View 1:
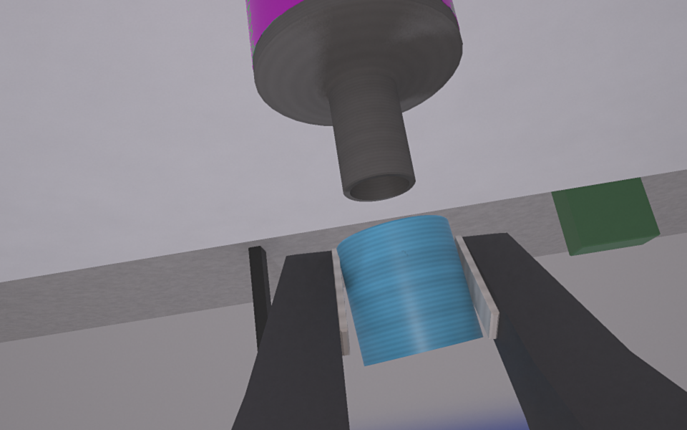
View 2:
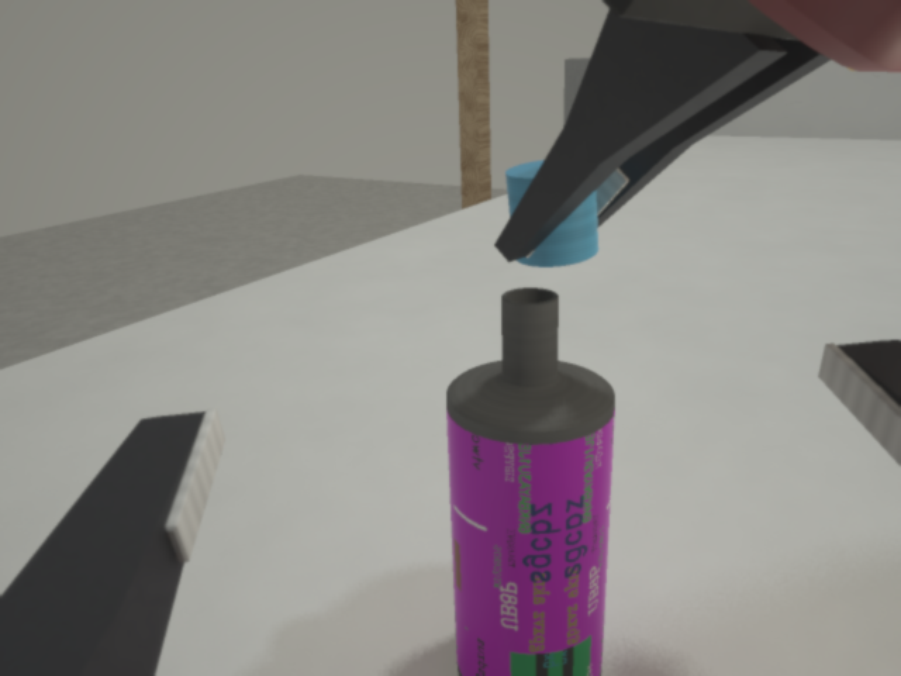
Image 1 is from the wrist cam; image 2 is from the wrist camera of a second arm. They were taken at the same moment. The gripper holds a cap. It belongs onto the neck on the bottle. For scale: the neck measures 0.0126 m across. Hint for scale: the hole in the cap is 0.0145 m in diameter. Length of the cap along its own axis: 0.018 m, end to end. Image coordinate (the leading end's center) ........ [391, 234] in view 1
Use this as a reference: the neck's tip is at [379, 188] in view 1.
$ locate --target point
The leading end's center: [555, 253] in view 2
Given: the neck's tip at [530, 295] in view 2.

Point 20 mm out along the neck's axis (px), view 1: [400, 304]
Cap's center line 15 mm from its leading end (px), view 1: [417, 331]
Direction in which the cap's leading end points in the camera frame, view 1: [-0.23, -0.93, 0.27]
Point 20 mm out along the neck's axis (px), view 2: [530, 204]
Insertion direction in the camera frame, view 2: [0.04, 0.93, 0.36]
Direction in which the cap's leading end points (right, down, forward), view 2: [0.13, 0.91, 0.40]
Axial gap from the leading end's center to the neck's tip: 10 mm
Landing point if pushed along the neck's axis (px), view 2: [555, 299]
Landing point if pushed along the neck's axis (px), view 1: [380, 174]
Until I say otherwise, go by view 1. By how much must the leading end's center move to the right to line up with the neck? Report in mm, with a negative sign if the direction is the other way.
-1
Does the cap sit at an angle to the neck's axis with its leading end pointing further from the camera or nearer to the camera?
Nearer
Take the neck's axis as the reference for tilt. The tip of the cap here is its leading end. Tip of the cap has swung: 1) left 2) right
1
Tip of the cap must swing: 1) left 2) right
2
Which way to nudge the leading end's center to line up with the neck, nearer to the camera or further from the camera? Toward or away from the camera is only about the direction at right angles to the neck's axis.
Further
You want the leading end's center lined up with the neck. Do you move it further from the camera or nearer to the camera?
Further
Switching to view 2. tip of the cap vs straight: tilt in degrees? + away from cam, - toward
+3.0°
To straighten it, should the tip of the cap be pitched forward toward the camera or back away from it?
The tip should be pitched forward toward the camera.
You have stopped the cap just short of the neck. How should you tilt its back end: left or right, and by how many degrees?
Right, 4.9°
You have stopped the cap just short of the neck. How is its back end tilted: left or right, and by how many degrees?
Left, 4.9°
